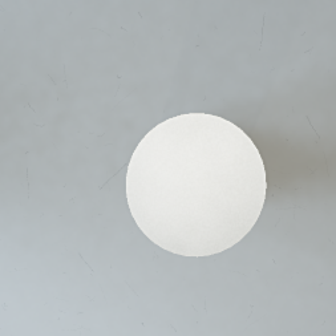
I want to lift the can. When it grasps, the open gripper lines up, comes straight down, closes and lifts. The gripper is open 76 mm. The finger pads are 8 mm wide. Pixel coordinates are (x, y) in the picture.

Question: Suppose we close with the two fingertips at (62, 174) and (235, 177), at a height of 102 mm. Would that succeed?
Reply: No
